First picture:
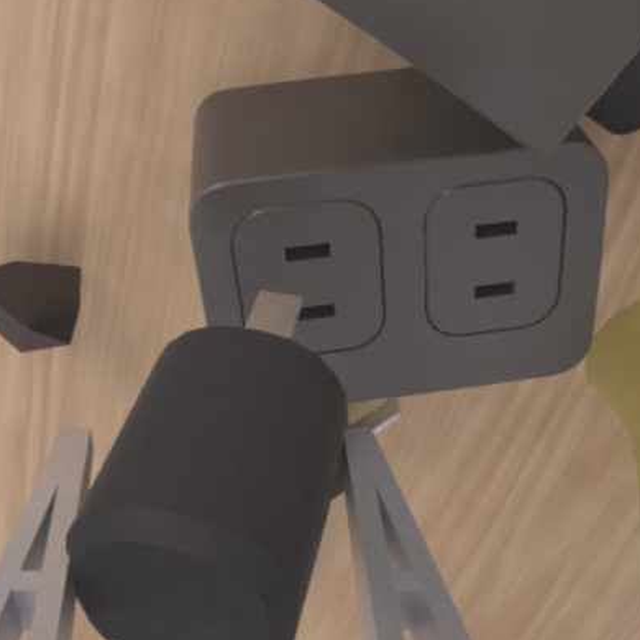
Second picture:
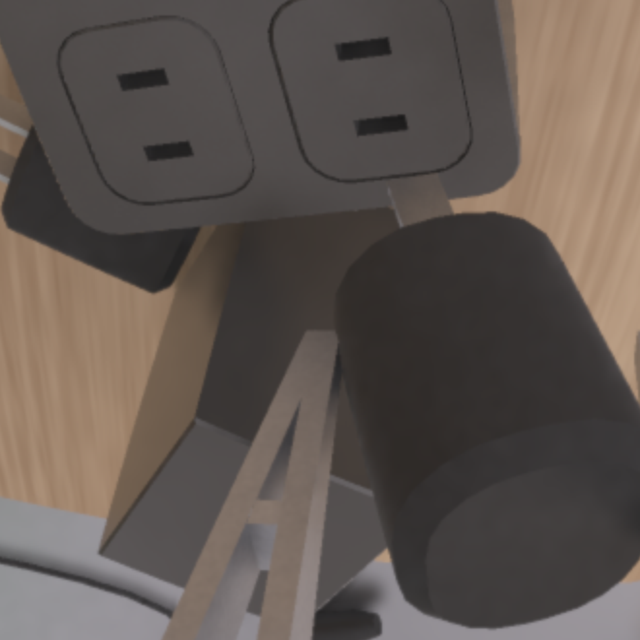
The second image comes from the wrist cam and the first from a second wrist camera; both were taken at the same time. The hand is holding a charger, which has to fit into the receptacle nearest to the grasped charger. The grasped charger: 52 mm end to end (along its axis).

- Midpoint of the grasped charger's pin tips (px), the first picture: (280, 330)
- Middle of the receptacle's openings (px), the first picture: (311, 283)
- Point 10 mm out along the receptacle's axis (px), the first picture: (316, 317)
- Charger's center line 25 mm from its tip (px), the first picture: (237, 446)
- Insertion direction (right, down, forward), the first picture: [0.00, -0.53, 0.85]
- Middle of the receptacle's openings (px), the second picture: (372, 88)
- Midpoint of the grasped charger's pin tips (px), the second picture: (413, 221)
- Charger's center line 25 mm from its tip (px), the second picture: (464, 354)
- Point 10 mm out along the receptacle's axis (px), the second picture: (365, 127)
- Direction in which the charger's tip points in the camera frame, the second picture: [-0.27, -0.51, 0.81]
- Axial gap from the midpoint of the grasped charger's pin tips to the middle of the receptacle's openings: 22 mm
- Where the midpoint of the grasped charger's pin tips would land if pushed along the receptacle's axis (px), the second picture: (422, 124)
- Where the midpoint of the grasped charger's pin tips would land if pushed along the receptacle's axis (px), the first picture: (272, 252)
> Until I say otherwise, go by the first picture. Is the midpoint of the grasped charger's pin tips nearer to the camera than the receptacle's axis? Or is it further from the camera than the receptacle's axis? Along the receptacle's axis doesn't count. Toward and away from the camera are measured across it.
Nearer
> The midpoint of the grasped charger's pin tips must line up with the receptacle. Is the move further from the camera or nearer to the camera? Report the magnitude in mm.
7 mm further
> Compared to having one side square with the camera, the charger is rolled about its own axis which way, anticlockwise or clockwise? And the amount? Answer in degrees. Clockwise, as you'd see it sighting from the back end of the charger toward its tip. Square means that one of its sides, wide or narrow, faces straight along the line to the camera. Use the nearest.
13° anticlockwise
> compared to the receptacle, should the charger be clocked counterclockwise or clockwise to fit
counterclockwise
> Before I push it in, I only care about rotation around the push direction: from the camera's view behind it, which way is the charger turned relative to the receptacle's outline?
Clockwise
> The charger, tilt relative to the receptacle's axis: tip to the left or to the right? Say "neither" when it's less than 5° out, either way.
Right
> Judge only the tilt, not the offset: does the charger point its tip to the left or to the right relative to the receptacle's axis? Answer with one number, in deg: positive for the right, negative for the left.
16
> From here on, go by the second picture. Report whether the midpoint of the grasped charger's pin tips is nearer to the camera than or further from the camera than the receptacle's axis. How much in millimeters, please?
5 mm further
